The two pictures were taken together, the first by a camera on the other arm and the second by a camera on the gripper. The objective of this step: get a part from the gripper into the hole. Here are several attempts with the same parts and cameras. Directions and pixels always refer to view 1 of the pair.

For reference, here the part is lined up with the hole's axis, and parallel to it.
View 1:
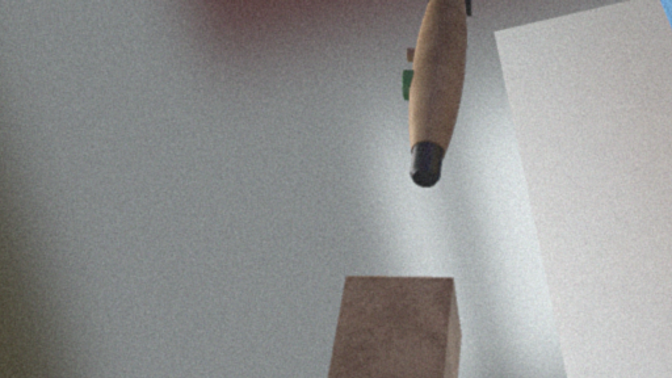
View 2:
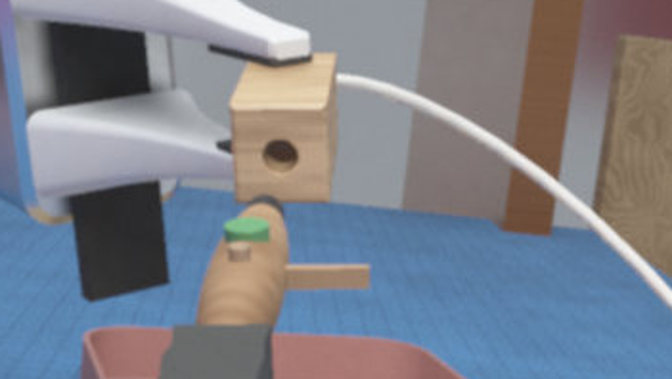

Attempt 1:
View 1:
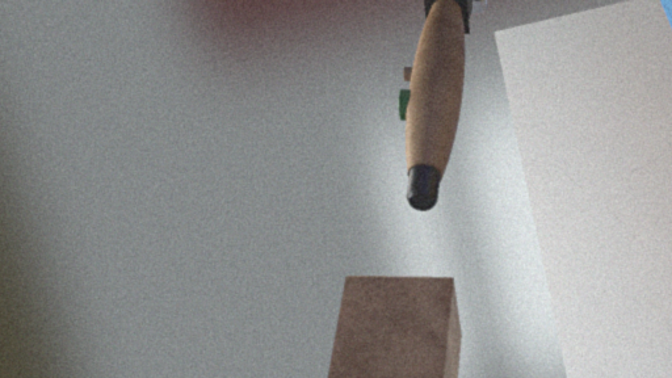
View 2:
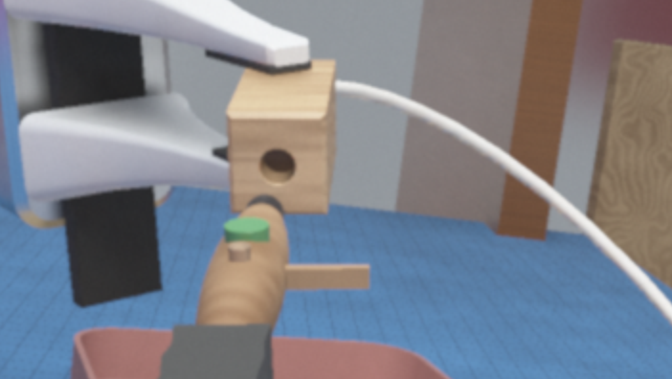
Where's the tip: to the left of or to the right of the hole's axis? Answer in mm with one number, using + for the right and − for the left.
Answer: 0.0
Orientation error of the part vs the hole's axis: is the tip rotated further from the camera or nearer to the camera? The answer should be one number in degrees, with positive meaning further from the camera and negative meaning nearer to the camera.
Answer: 0
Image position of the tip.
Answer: (421, 202)
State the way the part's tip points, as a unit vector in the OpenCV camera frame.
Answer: [-0.04, 0.83, -0.55]
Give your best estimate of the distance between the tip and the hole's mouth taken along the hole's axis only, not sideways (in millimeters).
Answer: 20.1 mm

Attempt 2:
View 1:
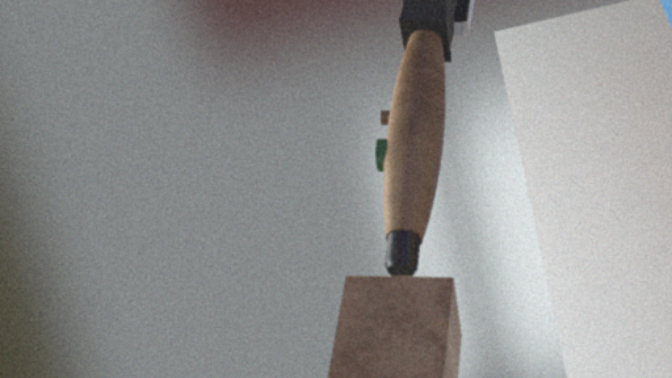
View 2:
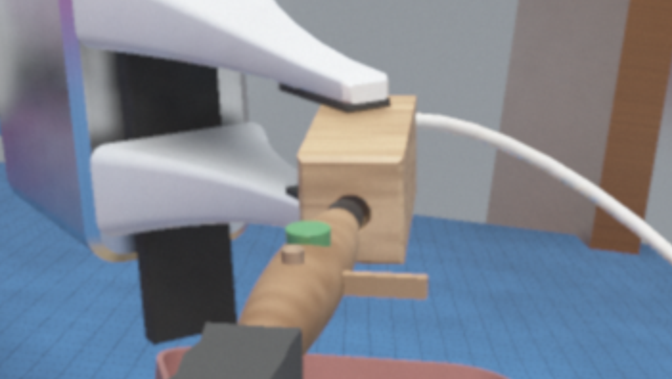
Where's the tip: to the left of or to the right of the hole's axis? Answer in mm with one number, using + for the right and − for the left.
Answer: -1.7
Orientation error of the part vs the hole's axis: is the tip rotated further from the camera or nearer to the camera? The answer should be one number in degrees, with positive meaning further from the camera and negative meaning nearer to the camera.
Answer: 5
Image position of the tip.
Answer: (400, 271)
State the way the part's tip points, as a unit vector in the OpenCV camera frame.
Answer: [-0.03, 0.88, -0.47]
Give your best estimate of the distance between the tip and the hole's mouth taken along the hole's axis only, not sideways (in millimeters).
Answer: 6.0 mm

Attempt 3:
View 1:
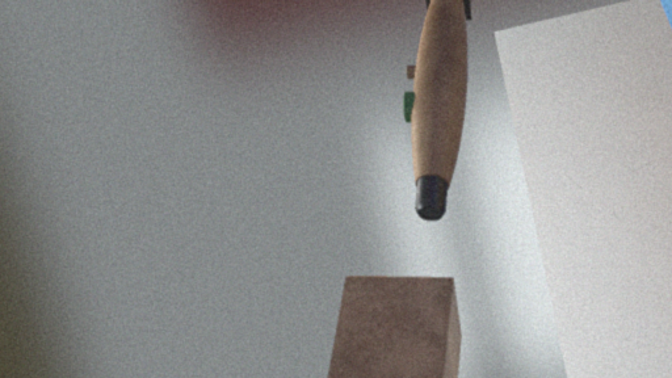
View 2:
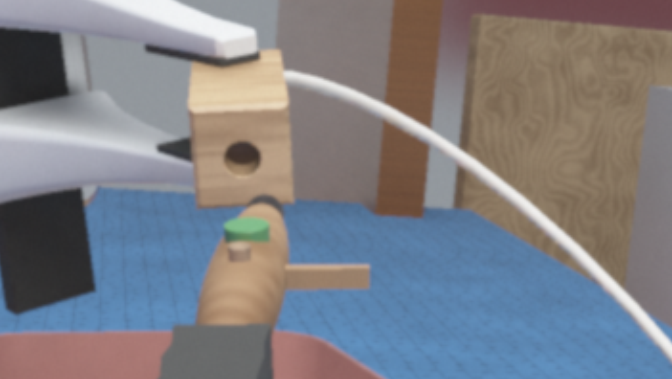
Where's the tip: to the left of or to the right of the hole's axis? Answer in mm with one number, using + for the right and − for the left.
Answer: 1.6
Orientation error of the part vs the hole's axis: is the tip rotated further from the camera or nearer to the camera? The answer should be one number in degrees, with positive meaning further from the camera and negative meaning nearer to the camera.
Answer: 6
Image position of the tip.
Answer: (430, 214)
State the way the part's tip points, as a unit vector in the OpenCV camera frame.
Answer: [-0.02, 0.89, -0.45]
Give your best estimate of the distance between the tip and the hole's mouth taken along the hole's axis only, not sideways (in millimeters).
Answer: 20.1 mm
